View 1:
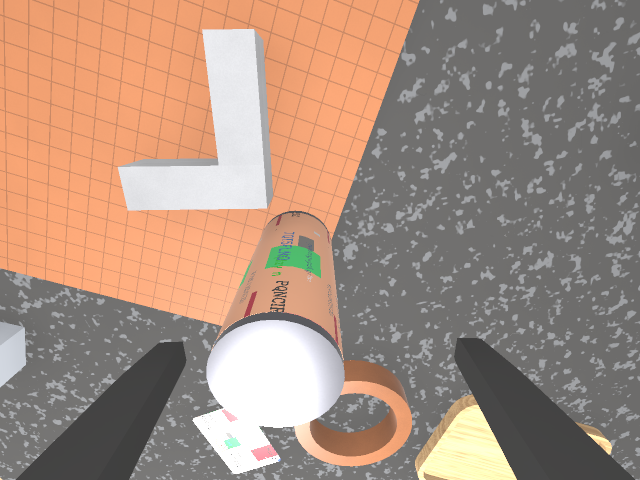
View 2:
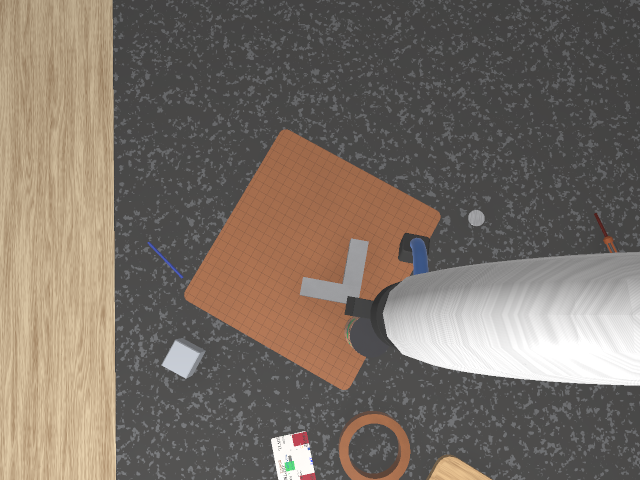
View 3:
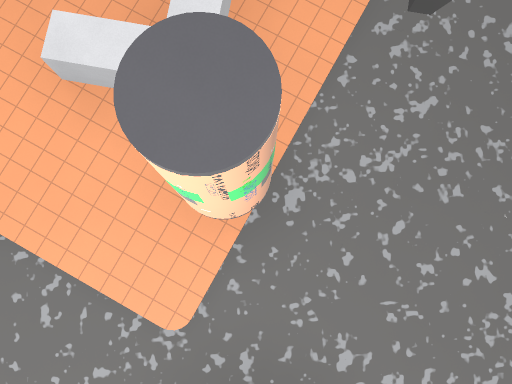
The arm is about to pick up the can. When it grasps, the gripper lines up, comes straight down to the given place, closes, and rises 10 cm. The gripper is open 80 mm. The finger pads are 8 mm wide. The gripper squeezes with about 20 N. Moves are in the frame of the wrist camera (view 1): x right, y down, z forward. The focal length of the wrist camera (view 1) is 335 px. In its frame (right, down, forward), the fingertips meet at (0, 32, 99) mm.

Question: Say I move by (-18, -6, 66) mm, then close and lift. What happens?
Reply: It's held firmly, and lifts cleanly.

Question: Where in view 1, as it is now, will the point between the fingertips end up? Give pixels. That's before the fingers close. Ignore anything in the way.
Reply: (284, 293)

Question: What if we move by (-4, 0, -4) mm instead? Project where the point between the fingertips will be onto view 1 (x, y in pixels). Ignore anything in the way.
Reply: (305, 353)
